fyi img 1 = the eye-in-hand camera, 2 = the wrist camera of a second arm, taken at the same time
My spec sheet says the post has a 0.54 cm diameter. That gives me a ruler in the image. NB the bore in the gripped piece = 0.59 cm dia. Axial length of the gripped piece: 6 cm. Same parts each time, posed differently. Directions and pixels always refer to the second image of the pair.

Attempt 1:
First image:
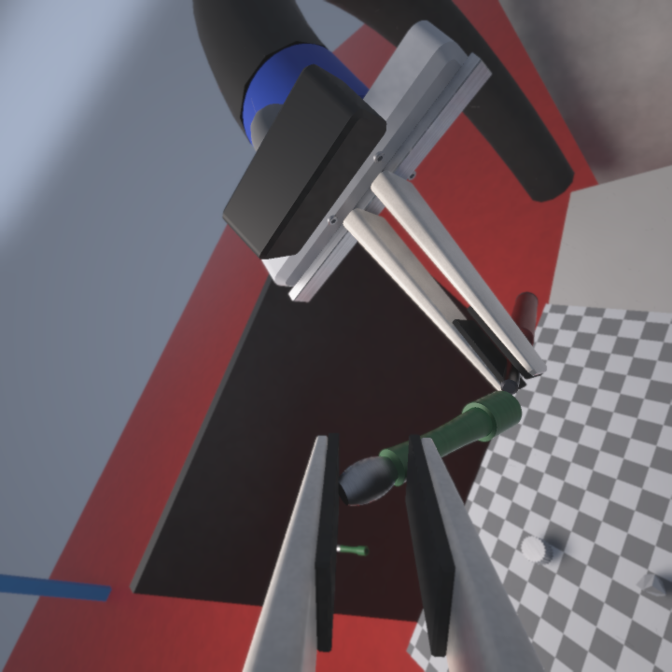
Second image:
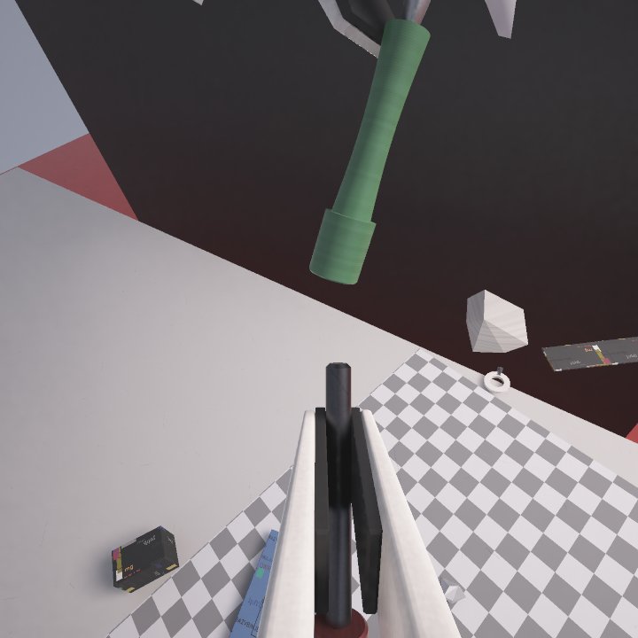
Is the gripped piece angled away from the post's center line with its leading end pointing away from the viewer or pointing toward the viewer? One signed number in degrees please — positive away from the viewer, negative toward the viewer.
20.2
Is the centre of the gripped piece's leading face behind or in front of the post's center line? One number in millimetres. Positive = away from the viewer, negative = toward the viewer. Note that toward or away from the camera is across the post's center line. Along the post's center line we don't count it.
-1
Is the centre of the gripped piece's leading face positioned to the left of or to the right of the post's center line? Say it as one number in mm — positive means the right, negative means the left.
-1
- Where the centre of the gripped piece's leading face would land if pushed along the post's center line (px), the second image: (332,363)

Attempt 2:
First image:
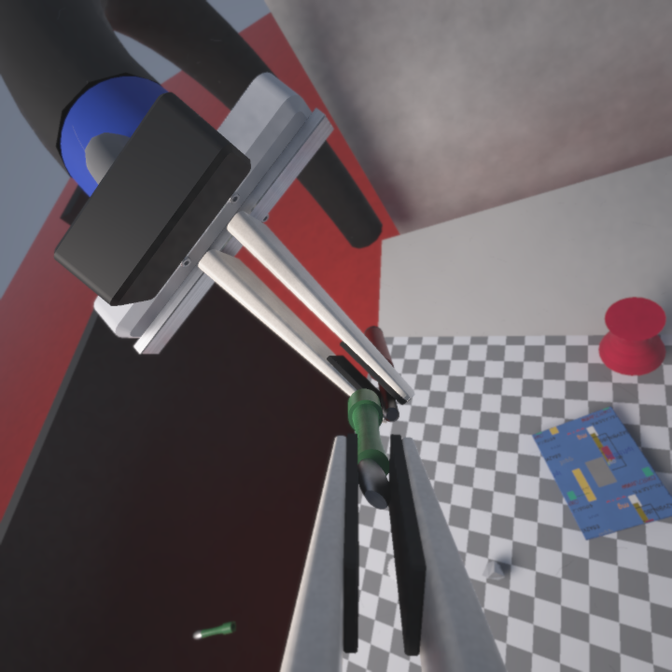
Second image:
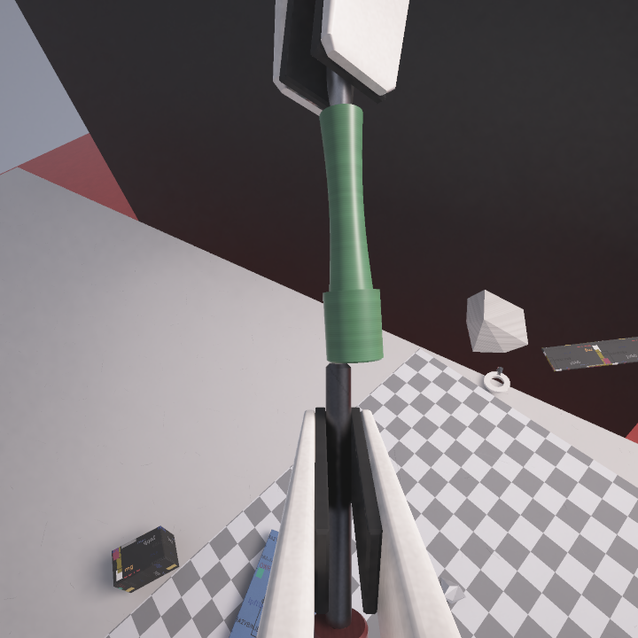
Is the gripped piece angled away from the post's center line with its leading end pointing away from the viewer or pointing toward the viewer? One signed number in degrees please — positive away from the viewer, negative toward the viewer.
2.0
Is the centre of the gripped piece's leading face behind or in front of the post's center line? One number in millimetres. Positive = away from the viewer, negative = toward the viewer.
-10
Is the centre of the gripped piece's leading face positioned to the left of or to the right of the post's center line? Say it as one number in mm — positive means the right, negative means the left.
3
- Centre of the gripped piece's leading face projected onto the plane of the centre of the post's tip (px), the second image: (355,368)

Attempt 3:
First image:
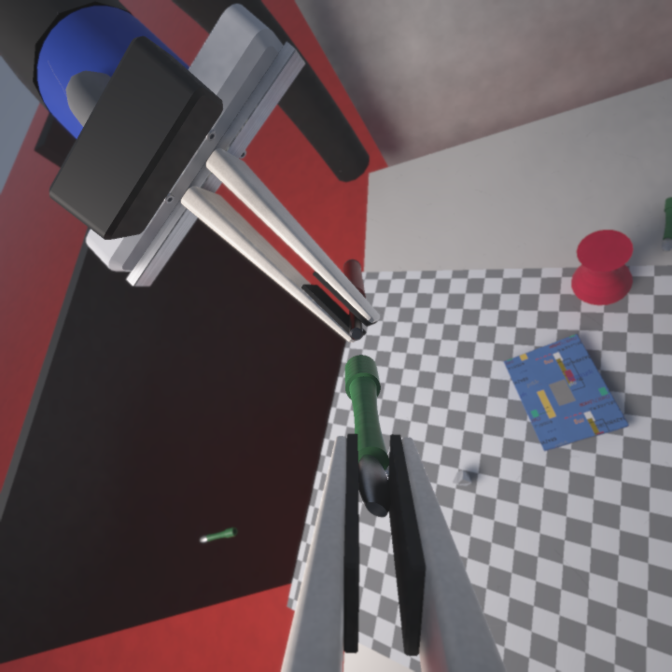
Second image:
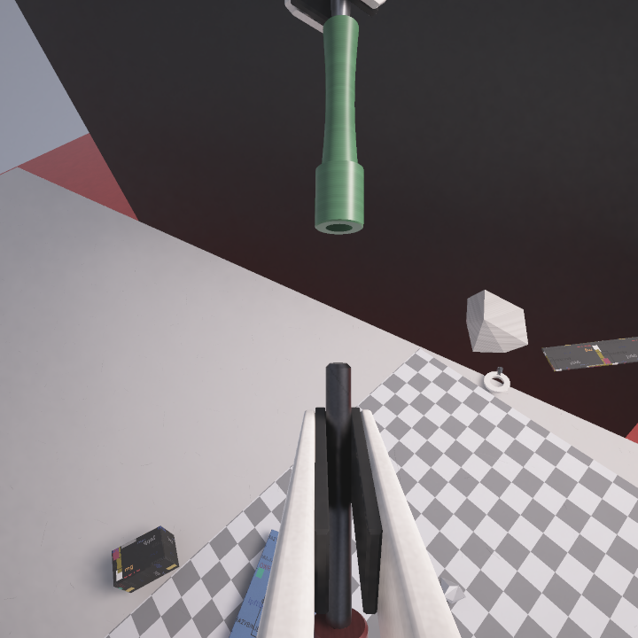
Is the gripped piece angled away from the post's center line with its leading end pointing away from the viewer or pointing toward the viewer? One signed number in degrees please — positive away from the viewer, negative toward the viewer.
-2.0
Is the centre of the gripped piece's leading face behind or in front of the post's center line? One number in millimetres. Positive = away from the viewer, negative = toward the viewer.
1
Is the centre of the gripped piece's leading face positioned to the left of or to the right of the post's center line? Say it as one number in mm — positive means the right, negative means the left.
0
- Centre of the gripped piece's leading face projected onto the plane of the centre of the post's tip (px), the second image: (339,362)

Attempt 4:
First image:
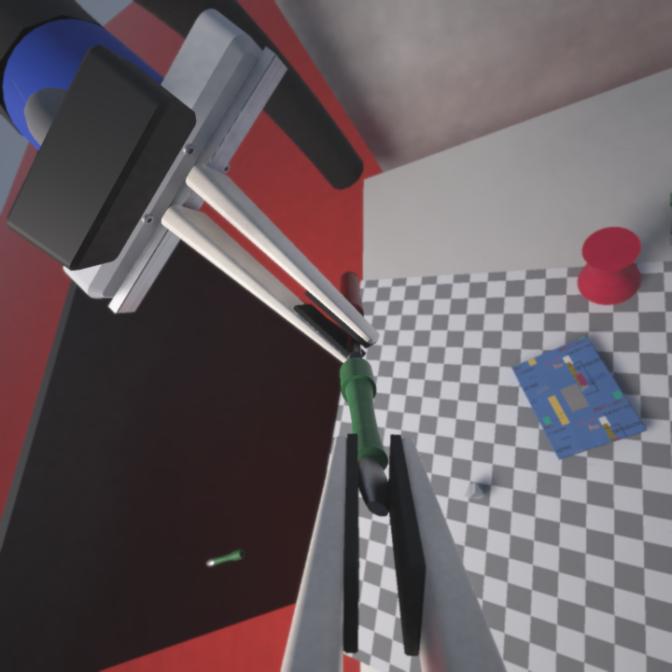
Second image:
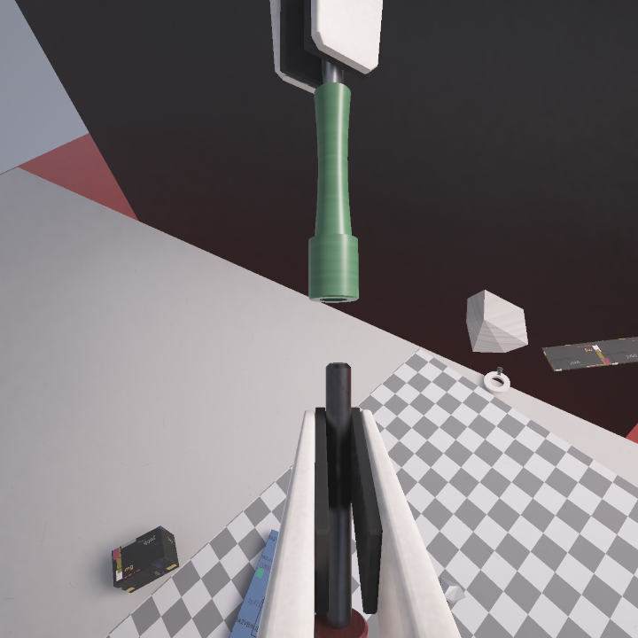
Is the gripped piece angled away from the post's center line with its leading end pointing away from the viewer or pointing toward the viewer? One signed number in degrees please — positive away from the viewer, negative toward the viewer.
-2.7
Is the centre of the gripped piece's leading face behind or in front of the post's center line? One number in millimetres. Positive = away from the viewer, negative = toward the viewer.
-1
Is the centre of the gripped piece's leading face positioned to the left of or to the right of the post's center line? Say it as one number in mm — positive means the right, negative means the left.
-1
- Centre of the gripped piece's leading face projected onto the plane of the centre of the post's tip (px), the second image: (333,363)

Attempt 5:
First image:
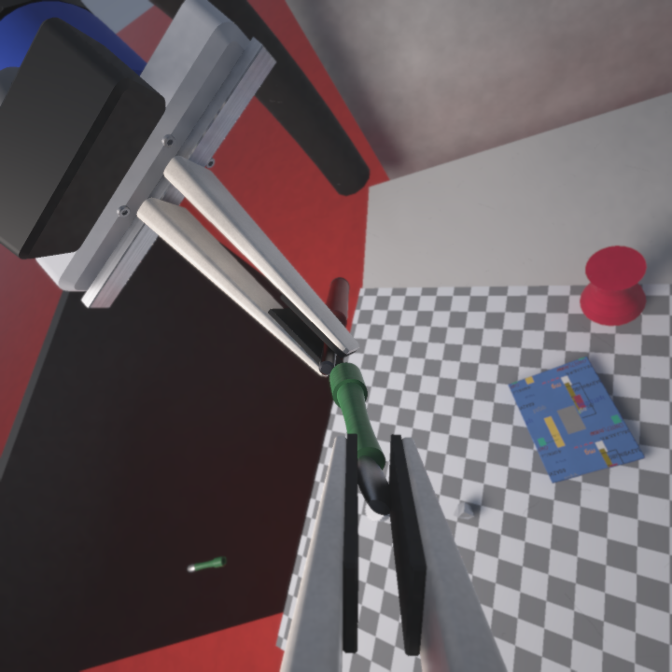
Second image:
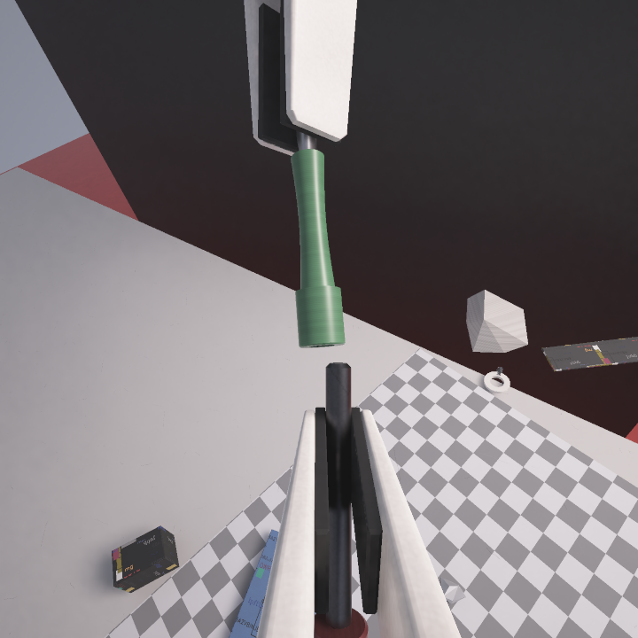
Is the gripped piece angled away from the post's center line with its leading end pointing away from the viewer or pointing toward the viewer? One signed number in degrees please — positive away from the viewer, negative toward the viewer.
-5.9
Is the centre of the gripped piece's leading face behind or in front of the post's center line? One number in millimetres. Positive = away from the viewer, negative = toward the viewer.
6
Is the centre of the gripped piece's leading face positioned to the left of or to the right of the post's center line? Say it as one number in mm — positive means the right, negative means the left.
-4
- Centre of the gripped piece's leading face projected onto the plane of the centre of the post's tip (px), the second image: (322,361)
